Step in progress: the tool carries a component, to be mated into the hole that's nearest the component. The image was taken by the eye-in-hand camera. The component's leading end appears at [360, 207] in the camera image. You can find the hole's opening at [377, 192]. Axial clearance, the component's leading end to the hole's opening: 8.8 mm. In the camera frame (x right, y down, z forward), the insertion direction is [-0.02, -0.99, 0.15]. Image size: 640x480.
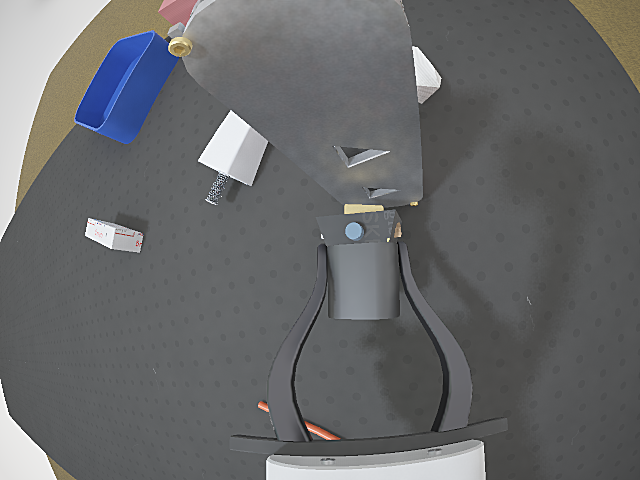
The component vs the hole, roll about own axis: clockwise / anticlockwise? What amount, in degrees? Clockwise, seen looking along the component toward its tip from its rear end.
Anticlockwise, 2 deg
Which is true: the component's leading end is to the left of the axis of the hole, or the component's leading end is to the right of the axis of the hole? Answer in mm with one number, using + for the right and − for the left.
-8.8
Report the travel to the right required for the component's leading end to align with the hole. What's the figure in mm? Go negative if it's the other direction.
8.8
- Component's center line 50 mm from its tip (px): [364, 310]
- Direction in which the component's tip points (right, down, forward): [-0.02, -0.99, 0.15]
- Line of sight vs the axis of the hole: 73 deg
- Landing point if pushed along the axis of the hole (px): [360, 190]
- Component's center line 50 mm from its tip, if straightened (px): [364, 310]
